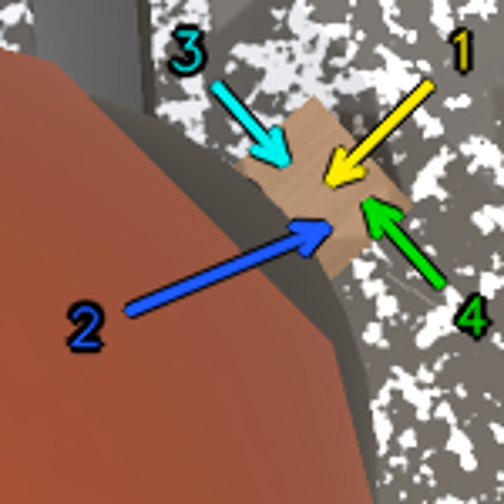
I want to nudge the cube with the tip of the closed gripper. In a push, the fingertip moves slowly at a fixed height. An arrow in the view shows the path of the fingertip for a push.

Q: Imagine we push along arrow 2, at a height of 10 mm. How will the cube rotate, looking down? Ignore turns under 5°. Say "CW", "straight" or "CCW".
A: CCW
